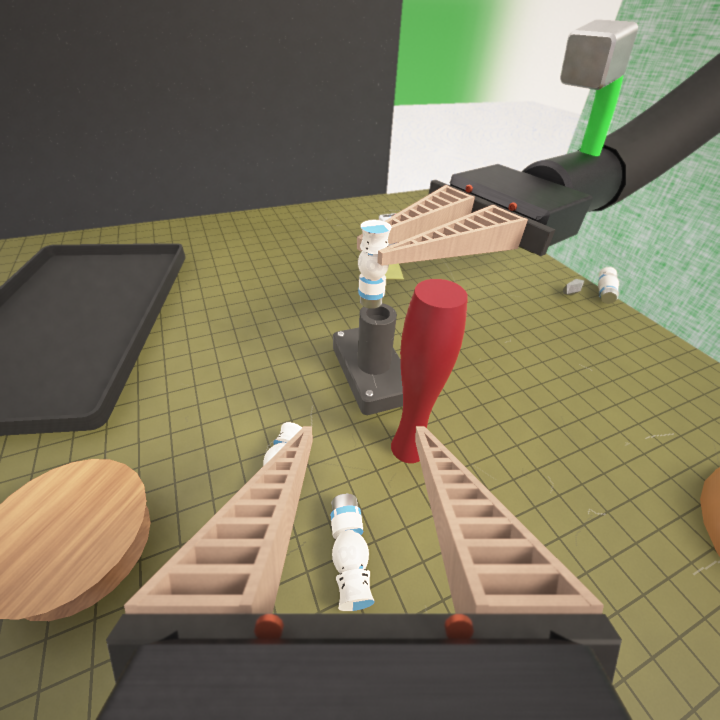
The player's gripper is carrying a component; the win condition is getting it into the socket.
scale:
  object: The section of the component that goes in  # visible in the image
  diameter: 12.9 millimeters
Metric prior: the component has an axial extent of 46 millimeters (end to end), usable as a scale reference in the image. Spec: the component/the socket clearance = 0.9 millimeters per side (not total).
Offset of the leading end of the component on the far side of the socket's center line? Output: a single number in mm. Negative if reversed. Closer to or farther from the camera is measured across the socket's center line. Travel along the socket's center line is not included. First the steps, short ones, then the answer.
Bottom at (370, 302), socket at (378, 313)
Gap along the axis ≈ 10.9 mm
Pushed straight in, it lands at (369, 317)
Its miss has a component of 5.0 px toward the camera
Scale that way ≈ 0.99 px/mm
Offset = 5.0 / 0.99 = 5.1 mm
Answer: -5.1
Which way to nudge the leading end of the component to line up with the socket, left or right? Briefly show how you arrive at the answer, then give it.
Bottom at (370, 302), socket at (378, 313)
Gap along the axis ≈ 10.9 mm
Pushed straight in, it lands at (369, 317)
Its miss has a component of 8.0 px left
Scale that way ≈ 1.66 px/mm
Offset = 8.0 / 1.66 = 4.8 mm
Answer: Right
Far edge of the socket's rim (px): (378, 306)
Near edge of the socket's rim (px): (377, 320)
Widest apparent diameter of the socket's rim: 24 px
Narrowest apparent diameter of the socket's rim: 14 px
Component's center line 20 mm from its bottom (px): (372, 272)
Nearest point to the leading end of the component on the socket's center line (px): (379, 298)
